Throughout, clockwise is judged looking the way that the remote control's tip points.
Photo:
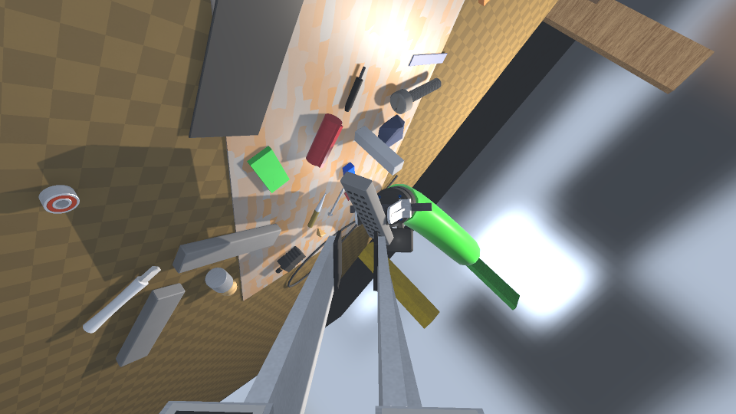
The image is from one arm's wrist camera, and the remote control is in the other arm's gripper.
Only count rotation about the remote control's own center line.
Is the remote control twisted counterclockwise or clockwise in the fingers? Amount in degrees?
Counterclockwise, 26°
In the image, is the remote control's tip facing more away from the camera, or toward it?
Toward
